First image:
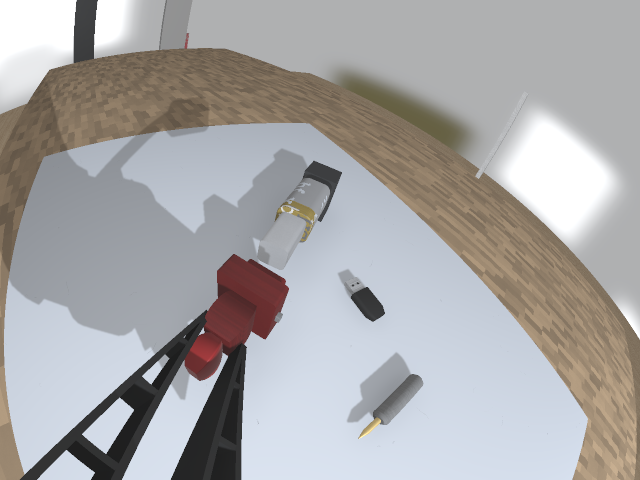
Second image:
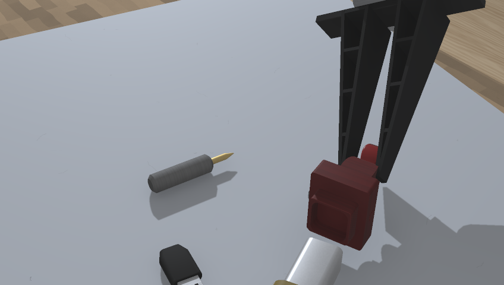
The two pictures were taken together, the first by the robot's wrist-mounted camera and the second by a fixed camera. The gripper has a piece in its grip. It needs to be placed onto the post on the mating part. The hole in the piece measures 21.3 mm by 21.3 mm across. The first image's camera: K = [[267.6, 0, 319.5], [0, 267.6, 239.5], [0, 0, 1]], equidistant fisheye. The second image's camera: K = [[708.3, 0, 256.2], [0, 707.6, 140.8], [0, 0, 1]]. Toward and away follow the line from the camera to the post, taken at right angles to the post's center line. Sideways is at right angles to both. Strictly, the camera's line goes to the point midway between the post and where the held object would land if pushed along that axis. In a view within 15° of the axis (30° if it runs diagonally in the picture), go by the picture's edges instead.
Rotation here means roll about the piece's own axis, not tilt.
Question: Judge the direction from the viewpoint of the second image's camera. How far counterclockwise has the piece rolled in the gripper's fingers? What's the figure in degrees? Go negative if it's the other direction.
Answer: -27
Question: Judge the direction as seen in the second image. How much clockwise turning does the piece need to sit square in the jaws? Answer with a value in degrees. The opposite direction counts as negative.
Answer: -27
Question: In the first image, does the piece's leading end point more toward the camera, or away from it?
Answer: away
